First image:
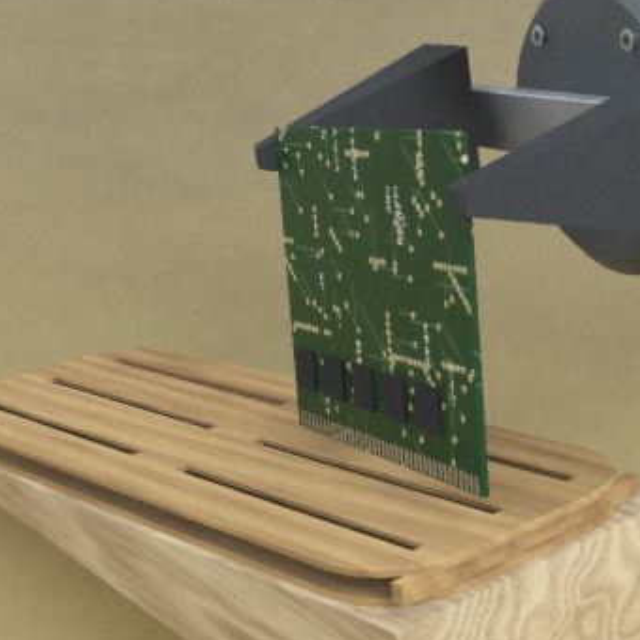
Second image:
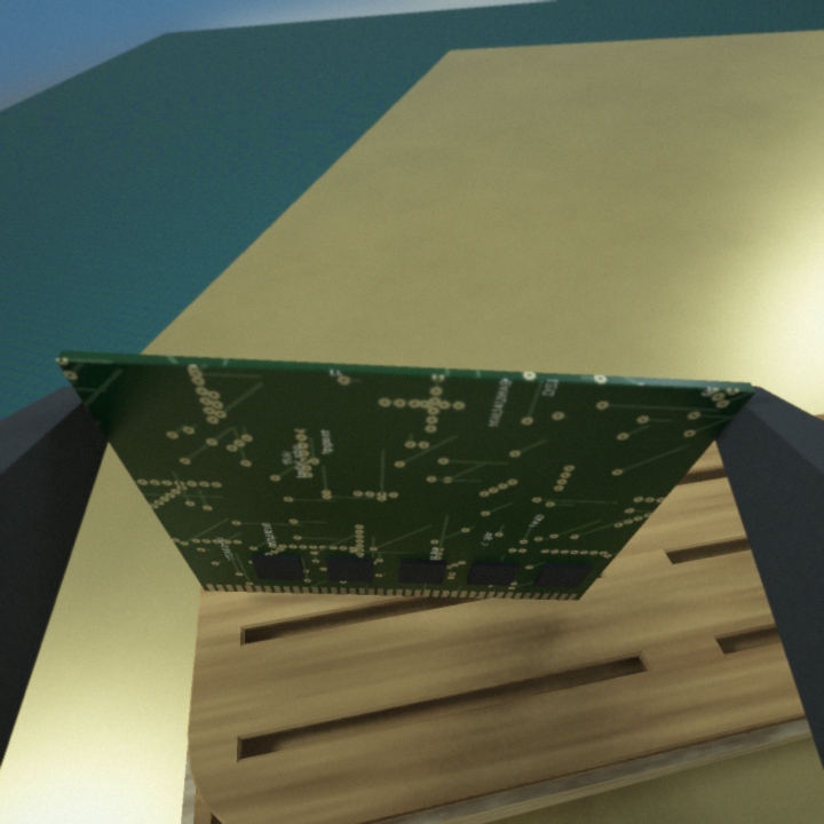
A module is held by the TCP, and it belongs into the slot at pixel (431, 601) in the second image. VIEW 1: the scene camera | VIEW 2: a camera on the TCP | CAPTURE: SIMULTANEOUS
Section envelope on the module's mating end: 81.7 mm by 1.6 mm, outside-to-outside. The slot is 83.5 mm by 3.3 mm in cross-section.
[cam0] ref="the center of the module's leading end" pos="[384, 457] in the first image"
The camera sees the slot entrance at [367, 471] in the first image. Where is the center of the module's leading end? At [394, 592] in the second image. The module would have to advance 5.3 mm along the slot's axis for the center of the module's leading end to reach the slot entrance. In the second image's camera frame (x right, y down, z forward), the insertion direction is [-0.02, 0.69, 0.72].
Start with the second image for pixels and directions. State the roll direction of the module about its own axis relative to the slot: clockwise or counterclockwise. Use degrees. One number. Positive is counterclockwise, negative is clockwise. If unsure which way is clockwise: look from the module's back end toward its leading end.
-11

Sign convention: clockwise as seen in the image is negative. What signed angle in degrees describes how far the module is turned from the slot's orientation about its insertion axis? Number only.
-11

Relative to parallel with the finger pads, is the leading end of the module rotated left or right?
left

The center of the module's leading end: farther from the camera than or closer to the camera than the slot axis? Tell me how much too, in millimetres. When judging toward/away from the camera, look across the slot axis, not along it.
closer, 0.8 mm

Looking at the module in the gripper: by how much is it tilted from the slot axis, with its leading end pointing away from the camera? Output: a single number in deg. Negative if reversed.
4

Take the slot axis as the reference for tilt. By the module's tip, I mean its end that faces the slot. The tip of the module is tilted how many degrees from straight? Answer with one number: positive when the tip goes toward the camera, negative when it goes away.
-4°

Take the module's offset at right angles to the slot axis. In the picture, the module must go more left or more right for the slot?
More right

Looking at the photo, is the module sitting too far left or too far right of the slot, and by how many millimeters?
Too far left, 8.2 mm

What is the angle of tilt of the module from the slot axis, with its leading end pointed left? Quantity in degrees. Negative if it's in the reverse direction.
3

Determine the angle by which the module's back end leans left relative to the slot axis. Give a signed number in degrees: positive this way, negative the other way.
-3
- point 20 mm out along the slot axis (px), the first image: [357, 384]
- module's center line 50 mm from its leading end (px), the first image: [367, 225]
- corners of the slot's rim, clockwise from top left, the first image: [252, 440], [263, 436], [504, 507], [492, 512]
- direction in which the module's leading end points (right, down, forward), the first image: [0.05, 0.98, 0.18]
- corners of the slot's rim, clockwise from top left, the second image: [244, 627], [597, 563], [603, 576], [244, 643]
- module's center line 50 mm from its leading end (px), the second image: [407, 465]
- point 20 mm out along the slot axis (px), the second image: [435, 558]
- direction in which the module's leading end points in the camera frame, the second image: [-0.06, 0.64, 0.77]
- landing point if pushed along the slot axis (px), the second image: [394, 602]
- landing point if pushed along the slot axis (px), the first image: [387, 480]
